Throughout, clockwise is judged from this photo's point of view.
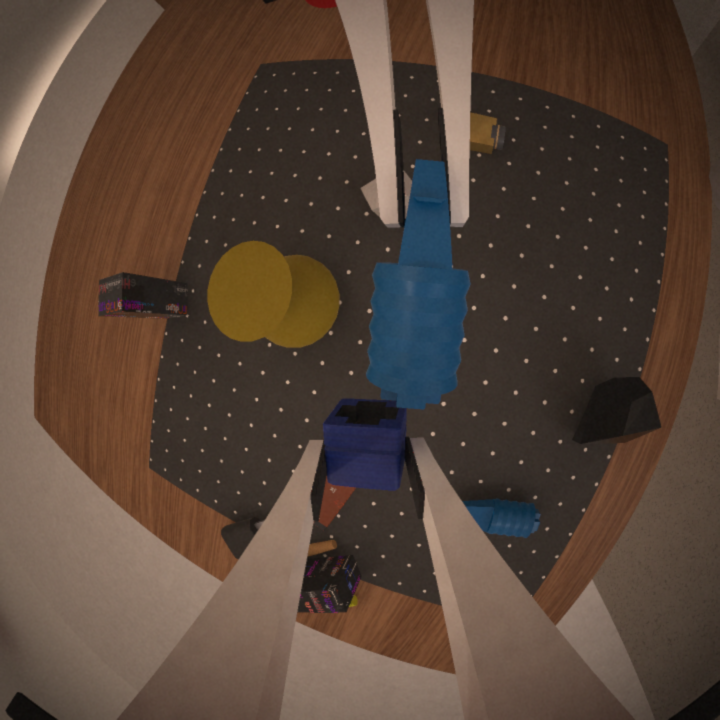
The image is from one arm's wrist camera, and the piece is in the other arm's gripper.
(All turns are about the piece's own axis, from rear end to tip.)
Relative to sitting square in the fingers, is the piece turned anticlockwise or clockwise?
anticlockwise
